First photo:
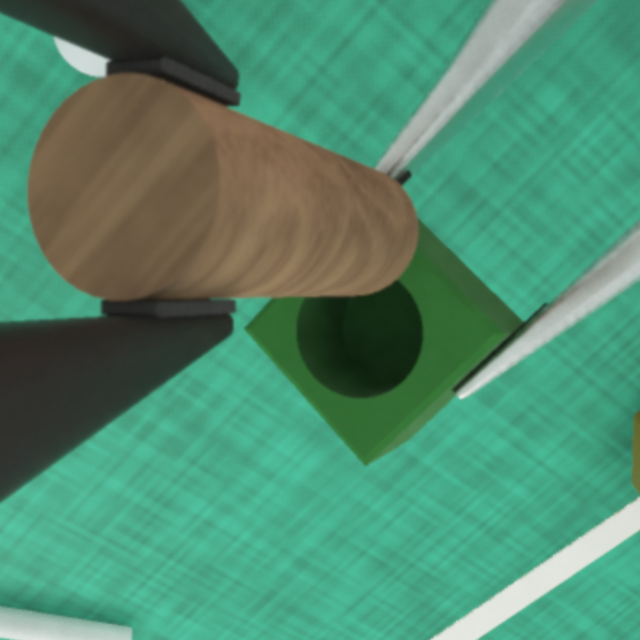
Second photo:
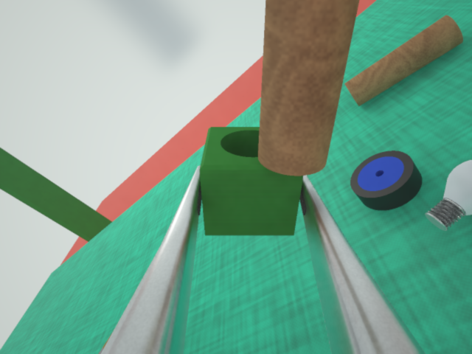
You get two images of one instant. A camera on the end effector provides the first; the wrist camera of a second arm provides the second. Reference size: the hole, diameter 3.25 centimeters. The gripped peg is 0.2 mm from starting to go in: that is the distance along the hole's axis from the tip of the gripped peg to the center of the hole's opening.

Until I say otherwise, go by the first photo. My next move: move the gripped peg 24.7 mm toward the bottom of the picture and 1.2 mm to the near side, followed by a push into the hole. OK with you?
Yes. It's already straight, so go ahead.
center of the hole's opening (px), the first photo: (357, 332)
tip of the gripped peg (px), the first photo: (355, 231)
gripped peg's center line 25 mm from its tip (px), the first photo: (319, 224)
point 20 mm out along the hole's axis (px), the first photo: (330, 336)
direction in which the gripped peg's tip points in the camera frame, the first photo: [0.42, 0.00, 0.91]
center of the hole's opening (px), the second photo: (251, 142)
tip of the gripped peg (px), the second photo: (291, 157)
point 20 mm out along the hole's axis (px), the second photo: (252, 104)
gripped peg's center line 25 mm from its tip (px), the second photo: (298, 105)
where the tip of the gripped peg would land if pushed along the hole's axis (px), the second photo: (291, 158)
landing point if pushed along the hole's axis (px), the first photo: (355, 231)
